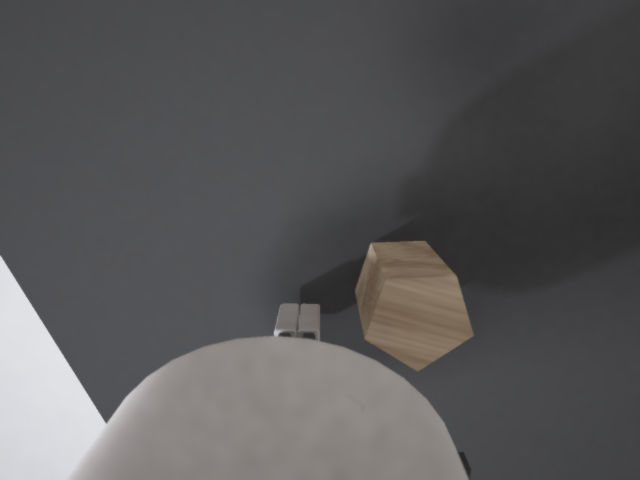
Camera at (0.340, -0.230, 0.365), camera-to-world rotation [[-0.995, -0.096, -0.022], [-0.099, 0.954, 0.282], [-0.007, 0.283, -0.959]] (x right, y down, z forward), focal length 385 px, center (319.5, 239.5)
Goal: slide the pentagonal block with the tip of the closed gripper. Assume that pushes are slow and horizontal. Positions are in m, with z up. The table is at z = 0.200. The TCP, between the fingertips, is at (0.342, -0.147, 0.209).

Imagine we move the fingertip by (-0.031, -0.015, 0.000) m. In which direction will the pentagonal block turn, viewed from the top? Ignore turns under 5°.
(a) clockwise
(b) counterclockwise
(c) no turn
c
